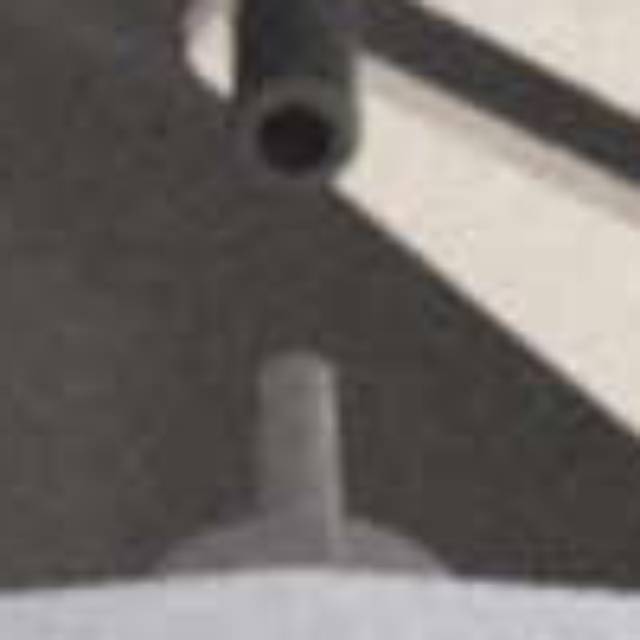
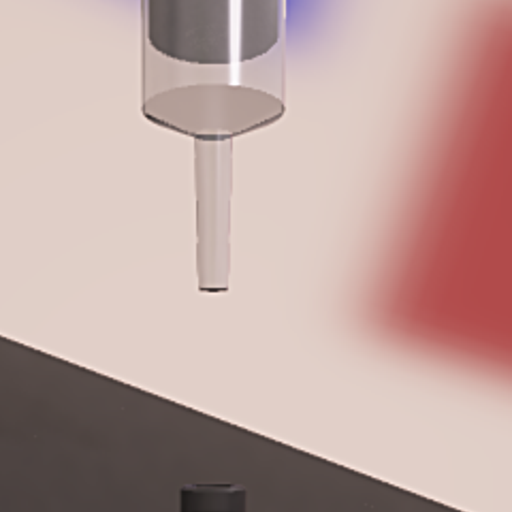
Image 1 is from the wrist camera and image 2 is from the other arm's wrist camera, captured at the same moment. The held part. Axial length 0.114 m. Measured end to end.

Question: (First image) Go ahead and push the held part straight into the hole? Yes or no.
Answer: Yes. It's lined up and straight, so slide it straight in.
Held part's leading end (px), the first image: (296, 378)
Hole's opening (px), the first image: (295, 139)
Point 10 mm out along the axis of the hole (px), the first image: (295, 223)
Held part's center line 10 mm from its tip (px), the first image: (297, 486)
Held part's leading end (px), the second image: (213, 289)
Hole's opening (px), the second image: (213, 485)
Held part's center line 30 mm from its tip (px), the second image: (213, 56)
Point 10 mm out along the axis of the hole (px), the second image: (213, 412)
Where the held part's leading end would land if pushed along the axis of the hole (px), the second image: (213, 485)
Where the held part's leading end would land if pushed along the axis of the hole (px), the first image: (295, 139)
